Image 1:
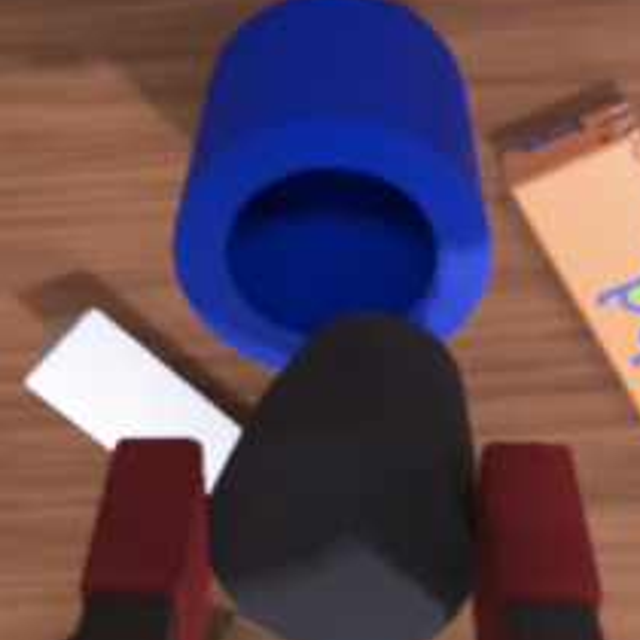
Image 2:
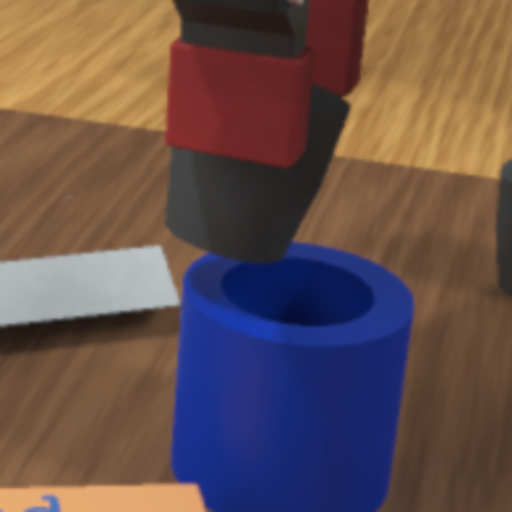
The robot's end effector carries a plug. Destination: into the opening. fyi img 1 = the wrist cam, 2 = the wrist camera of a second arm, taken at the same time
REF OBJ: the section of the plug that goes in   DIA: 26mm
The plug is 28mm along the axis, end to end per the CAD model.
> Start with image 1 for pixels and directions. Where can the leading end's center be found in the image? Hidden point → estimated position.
[377, 387]
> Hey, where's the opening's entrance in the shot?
[331, 256]
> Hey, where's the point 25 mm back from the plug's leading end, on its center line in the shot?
[340, 529]
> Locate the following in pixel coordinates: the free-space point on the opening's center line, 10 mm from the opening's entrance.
[329, 309]
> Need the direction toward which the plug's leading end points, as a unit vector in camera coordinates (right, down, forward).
[0.18, -0.33, 0.92]
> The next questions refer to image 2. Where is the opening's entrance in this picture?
[297, 289]
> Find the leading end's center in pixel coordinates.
[224, 237]
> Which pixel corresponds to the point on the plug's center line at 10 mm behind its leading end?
[240, 184]
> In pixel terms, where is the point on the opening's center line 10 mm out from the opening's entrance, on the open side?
[302, 238]
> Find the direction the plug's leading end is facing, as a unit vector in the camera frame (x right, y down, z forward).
[-0.21, 0.93, 0.31]
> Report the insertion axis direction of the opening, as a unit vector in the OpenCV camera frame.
[0.00, 0.92, 0.39]
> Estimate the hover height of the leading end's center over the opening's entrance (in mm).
10 mm
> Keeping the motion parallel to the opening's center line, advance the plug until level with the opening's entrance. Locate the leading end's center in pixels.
[220, 288]
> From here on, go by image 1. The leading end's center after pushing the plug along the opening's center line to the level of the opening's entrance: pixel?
[376, 332]
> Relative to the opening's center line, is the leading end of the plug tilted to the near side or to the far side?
far side
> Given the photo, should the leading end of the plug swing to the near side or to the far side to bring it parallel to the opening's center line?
near side
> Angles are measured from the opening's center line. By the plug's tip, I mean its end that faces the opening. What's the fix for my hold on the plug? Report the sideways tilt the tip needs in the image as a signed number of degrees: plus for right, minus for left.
-10°
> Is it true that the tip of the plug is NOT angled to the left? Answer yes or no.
yes
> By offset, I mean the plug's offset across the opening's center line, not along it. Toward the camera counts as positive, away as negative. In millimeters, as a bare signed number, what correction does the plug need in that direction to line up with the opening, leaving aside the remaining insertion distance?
12
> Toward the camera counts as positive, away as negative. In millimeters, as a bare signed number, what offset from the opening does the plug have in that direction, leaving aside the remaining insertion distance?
-12
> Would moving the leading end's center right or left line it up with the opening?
left
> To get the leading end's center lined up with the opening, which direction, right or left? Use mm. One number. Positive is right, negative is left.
-6
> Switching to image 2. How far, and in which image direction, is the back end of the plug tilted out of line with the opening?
11° to the right
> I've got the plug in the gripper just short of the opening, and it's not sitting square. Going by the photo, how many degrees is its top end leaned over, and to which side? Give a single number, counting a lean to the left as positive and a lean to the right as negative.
-11°
